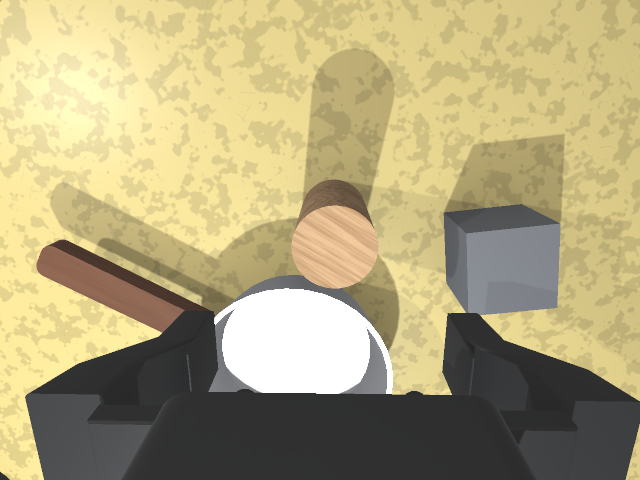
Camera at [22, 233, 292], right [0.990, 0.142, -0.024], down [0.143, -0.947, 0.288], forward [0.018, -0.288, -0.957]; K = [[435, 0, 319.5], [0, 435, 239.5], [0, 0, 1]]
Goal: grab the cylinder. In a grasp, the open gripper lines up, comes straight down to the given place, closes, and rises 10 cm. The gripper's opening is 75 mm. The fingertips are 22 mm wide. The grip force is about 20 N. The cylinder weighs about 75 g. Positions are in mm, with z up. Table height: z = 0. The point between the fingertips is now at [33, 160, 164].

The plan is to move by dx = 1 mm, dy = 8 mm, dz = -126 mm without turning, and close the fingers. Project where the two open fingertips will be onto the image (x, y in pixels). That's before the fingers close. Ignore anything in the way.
[271, 222] and [396, 222]

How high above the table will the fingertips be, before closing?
39 mm

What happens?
It's held firmly, and lifts cleanly.

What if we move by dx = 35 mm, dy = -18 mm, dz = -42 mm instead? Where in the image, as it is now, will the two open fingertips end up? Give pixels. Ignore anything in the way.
[317, 339] and [491, 341]

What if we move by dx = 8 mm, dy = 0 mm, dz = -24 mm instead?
[253, 311] and [450, 313]
